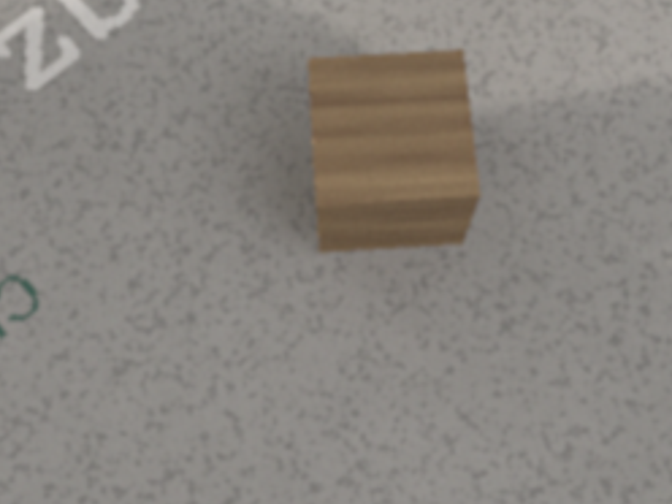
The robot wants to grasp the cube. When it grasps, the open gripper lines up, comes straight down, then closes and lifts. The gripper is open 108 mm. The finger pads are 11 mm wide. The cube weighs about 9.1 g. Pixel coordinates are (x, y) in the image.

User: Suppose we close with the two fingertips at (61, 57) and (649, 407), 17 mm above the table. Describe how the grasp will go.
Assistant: It slips out as the fingers close.
